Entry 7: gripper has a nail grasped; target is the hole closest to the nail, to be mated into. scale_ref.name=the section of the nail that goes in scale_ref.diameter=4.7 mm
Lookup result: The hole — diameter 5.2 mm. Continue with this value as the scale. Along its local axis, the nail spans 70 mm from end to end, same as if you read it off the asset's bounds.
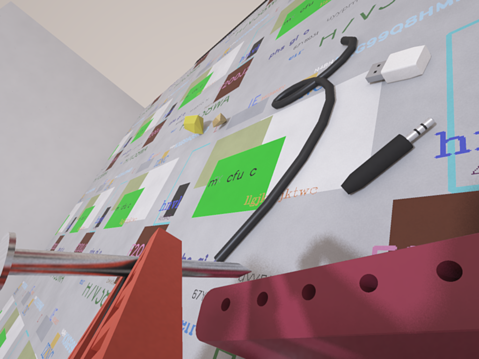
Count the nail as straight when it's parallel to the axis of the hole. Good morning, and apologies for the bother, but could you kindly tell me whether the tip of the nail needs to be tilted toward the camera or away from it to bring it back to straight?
Toward

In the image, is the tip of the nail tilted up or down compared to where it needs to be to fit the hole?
up

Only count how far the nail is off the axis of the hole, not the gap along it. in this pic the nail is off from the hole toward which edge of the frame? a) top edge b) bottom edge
a

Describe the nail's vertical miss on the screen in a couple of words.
Too far up

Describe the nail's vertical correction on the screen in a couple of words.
Move it down
